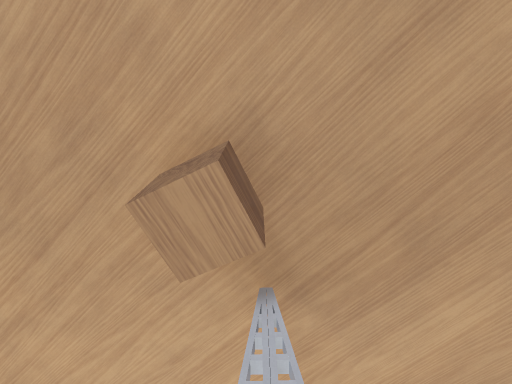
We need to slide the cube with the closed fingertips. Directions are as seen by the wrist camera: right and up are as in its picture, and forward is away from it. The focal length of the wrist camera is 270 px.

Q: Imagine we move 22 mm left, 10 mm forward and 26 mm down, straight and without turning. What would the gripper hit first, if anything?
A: Nothing

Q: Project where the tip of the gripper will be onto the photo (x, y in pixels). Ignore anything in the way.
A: (231, 325)

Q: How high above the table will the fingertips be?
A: 6 mm
